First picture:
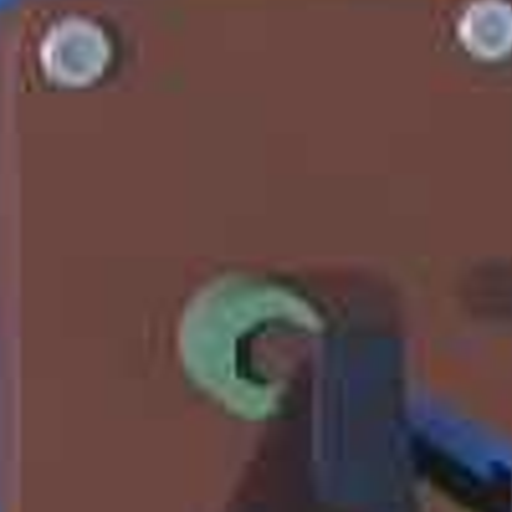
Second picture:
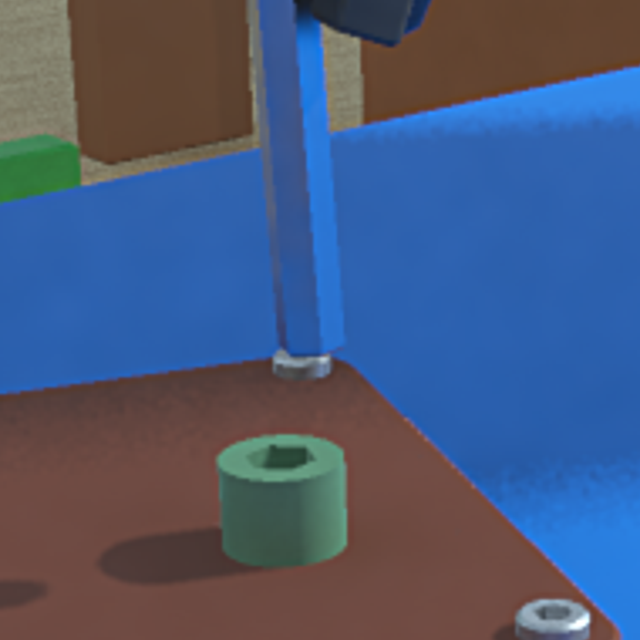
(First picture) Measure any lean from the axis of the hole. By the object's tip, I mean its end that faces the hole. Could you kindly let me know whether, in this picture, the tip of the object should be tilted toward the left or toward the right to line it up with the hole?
The tip should be tilted toward the right.
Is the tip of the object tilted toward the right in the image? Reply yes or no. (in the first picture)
no
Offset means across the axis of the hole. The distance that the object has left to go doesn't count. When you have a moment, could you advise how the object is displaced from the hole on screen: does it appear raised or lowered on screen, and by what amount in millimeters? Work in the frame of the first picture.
Raised, 3 mm
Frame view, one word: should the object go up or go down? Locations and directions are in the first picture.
down
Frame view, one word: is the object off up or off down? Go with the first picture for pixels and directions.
up
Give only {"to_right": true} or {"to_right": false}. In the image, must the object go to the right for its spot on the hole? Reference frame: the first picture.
{"to_right": true}
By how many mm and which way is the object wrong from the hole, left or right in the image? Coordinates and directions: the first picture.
2 mm left
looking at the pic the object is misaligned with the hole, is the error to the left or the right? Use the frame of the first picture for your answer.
to the left
